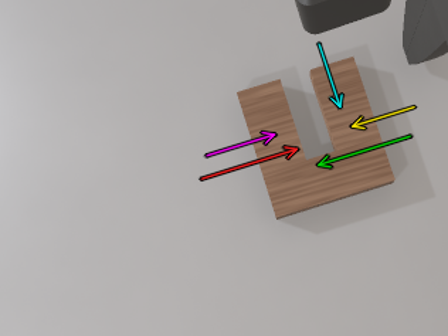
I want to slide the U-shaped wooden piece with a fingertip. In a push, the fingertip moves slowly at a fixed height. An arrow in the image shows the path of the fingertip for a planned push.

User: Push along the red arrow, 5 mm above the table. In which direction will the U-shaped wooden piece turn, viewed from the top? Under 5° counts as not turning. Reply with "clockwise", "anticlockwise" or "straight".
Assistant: straight
